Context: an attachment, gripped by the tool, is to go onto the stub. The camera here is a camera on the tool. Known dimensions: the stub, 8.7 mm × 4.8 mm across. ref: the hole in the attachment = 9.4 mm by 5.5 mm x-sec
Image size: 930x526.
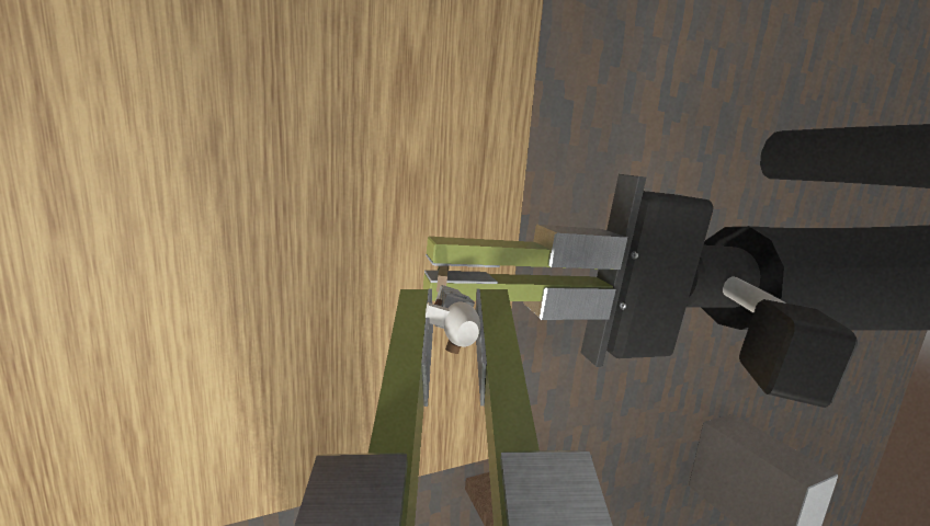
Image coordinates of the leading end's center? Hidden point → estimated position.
[445, 300]
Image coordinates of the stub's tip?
[441, 284]
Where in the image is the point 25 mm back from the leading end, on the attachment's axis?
[453, 312]
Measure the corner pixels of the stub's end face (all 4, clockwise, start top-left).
[438, 275], [447, 276], [445, 292], [436, 291]
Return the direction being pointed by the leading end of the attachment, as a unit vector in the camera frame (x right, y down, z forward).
[-0.18, -0.10, 0.98]
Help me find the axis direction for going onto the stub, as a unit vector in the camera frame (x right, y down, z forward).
[-0.02, -0.26, 0.96]
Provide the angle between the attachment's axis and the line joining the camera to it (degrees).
13
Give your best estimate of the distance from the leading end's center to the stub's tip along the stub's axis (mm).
17.9
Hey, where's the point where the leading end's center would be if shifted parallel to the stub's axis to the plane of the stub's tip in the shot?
[446, 287]
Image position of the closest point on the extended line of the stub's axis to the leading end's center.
[440, 296]
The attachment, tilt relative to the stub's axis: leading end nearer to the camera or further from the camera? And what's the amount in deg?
10 degrees further
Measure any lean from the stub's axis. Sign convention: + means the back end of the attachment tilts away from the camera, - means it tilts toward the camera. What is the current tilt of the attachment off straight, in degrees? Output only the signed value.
-10
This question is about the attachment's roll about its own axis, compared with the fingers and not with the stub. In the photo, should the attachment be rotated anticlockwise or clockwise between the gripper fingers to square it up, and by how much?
It should be rotated 18° anticlockwise between the fingers.
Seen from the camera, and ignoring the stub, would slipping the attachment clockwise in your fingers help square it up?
No
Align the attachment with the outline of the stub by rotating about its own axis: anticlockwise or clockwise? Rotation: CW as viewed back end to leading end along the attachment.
anticlockwise
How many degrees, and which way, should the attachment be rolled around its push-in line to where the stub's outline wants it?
13° counterclockwise.
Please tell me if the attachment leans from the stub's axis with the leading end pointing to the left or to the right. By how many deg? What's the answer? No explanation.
8 degrees left
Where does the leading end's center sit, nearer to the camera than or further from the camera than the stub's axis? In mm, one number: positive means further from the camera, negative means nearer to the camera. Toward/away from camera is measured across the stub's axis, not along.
1.8
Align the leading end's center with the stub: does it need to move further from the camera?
no
